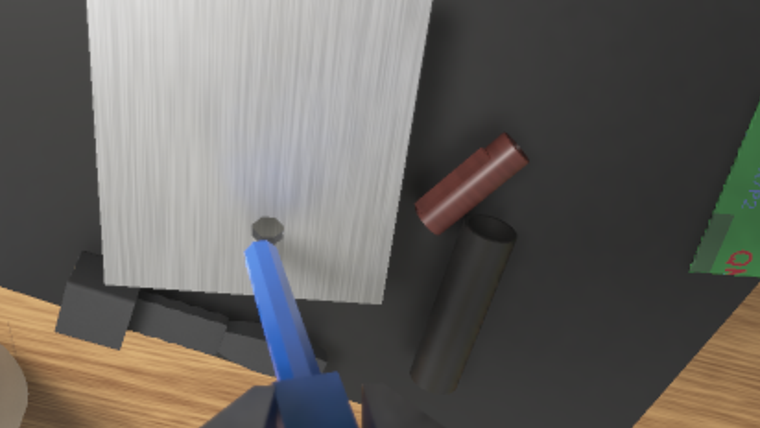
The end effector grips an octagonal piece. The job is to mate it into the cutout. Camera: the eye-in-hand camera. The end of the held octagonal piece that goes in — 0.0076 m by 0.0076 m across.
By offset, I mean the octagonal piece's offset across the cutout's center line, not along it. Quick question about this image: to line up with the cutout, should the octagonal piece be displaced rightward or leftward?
It should be displaced rightward.
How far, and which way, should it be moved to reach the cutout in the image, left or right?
1.2 mm right
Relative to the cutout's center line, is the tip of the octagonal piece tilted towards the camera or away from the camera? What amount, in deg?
Away, 4 degrees
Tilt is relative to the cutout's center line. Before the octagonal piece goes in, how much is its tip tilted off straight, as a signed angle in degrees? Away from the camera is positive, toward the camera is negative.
+4°
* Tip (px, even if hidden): (260, 254)
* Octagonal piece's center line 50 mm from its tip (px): (299, 379)
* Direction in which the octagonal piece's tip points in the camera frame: [-0.20, -0.50, 0.84]
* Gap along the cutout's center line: 10.5 mm
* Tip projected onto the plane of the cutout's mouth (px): (262, 232)
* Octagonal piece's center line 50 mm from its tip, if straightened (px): (247, 394)
